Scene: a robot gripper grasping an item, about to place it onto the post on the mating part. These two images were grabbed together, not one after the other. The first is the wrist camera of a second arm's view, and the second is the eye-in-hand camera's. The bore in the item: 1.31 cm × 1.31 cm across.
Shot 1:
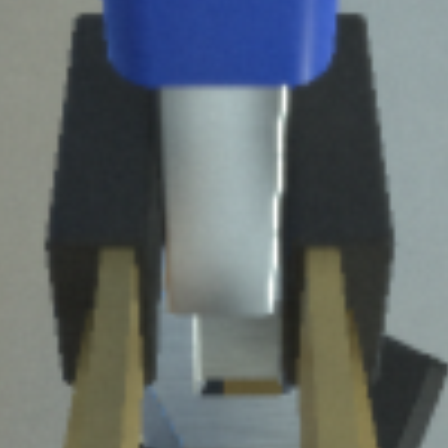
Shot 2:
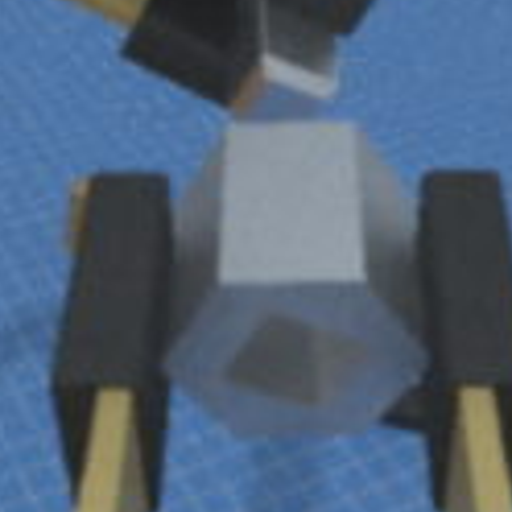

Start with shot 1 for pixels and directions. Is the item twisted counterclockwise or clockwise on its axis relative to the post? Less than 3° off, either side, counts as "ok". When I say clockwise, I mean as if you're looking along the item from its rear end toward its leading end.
ok
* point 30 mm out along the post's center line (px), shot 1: (220, 373)
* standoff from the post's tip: 21 mm
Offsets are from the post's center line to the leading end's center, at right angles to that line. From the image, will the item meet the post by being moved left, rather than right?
Yes
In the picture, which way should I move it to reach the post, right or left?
left
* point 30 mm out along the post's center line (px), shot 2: (283, 263)
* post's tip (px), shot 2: (283, 109)
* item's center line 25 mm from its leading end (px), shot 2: (295, 356)
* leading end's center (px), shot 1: (241, 347)
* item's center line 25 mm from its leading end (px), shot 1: (239, 419)
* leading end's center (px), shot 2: (293, 199)
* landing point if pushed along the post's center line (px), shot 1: (243, 272)
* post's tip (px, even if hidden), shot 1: (220, 272)
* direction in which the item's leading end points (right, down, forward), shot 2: [-0.01, -0.59, 0.81]
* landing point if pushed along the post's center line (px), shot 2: (292, 95)
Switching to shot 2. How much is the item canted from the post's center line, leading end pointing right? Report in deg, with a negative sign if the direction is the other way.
0
